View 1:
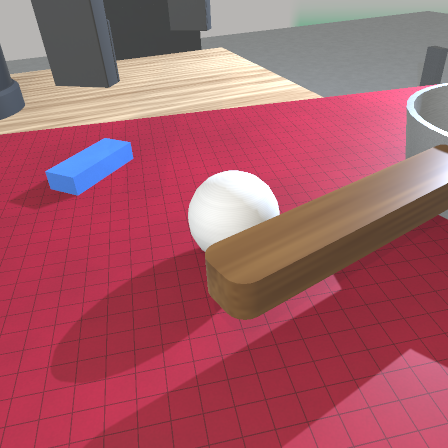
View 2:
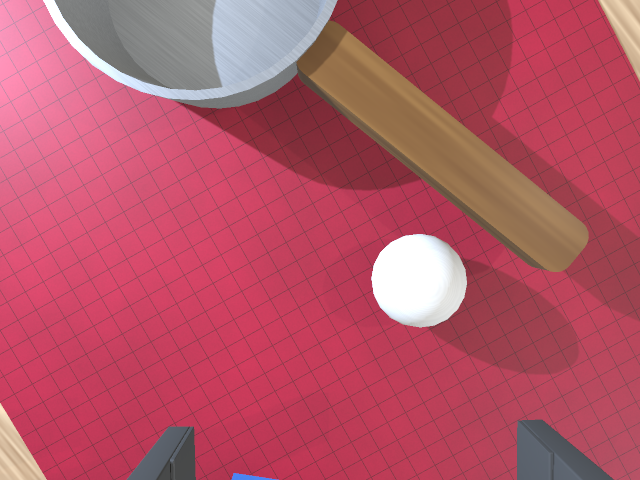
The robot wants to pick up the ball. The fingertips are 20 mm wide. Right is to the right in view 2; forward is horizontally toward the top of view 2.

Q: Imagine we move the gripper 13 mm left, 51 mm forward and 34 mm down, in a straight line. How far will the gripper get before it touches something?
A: All the way

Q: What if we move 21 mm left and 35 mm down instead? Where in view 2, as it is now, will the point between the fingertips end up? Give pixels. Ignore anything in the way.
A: (290, 407)

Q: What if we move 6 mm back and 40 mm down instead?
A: (347, 416)

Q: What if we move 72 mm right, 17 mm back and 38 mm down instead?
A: (537, 448)

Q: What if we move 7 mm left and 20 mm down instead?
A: (329, 425)

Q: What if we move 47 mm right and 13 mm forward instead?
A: (519, 411)

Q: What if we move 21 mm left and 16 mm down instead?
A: (287, 431)
